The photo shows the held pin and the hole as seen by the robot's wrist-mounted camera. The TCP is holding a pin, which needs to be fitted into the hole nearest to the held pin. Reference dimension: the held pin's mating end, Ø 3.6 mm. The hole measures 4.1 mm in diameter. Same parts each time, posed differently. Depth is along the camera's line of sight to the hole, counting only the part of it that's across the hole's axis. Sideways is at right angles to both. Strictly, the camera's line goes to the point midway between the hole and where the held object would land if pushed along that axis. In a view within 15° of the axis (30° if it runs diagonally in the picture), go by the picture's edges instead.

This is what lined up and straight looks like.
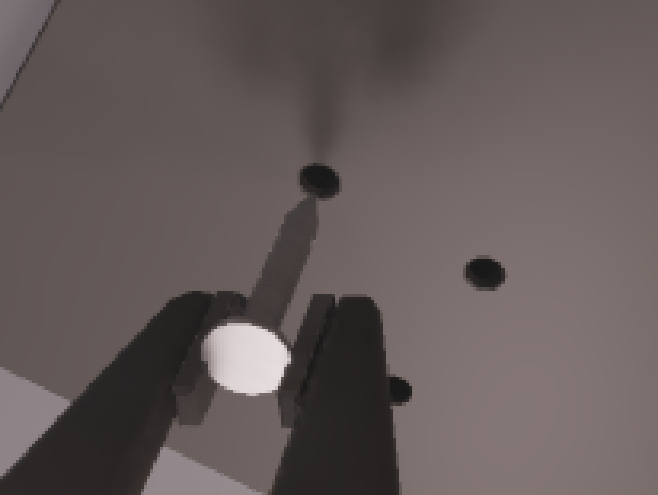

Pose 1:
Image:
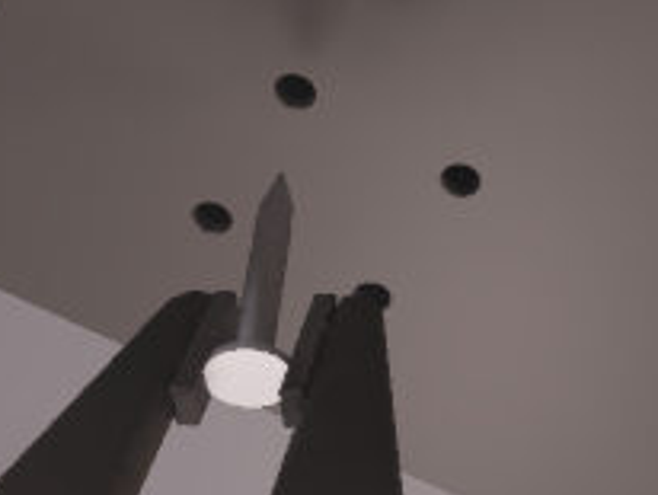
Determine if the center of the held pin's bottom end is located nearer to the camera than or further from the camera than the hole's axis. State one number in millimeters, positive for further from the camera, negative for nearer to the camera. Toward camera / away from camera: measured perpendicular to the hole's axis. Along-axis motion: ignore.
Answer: +3.3

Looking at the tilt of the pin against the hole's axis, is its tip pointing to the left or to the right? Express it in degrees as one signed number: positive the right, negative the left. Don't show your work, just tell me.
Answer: -7

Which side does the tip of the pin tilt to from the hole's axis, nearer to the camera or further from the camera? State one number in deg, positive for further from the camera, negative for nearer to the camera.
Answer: -5

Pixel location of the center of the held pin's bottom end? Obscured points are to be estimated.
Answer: (282, 174)

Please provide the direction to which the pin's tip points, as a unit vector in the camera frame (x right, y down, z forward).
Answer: [-0.08, -0.67, 0.74]

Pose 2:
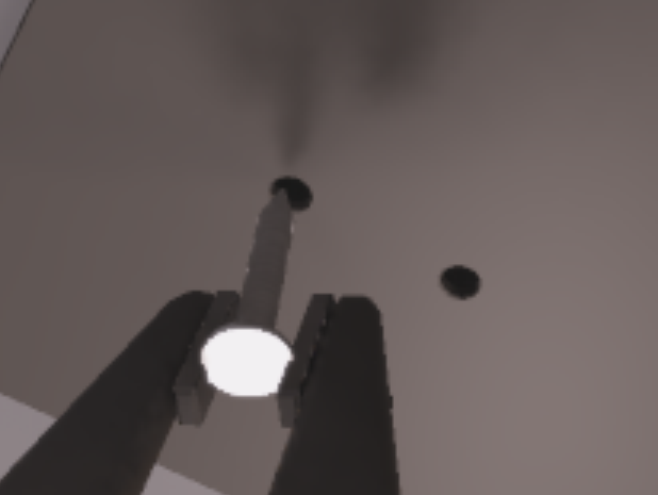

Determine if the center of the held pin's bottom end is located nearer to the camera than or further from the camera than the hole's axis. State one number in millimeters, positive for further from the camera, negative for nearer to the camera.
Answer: -1.5

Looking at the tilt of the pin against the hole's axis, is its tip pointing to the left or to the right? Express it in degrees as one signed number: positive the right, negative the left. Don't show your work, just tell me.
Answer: -7

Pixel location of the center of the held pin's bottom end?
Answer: (282, 190)

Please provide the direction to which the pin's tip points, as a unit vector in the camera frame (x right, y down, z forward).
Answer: [-0.10, -0.55, 0.83]

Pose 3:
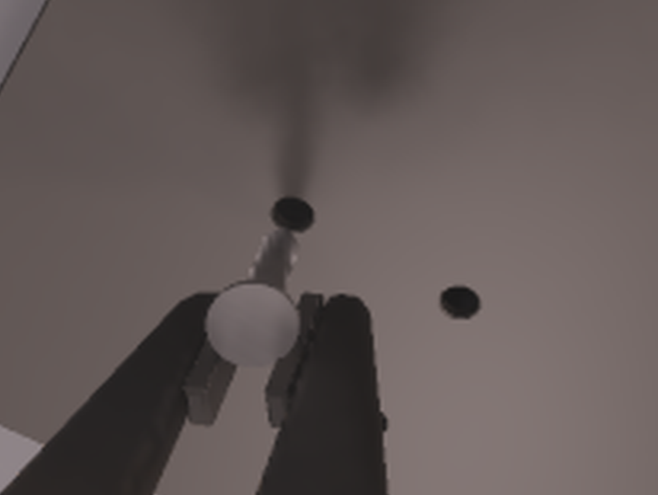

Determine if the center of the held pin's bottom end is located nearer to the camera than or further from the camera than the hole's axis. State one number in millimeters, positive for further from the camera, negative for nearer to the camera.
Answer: +1.6

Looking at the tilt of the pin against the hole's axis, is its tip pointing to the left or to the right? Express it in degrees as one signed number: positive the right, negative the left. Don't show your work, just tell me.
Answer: 0

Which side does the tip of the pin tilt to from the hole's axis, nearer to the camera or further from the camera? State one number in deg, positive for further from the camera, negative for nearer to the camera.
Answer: +16

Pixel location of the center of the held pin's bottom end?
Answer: (286, 229)

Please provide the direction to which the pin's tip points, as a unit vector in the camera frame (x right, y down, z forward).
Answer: [-0.14, -0.26, 0.96]

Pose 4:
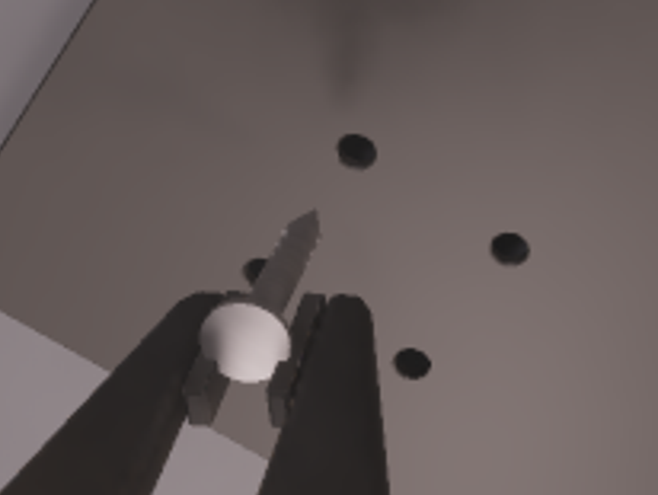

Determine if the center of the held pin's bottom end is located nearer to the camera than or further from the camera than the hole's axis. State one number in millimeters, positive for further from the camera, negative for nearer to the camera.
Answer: +3.1

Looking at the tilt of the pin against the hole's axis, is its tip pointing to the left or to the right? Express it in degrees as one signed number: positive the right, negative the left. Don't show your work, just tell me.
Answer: +2

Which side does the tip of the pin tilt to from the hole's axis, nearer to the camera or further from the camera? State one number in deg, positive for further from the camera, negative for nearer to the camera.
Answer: +5

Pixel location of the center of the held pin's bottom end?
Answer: (315, 211)

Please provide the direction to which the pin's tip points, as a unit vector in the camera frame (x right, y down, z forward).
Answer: [0.01, -0.39, 0.92]
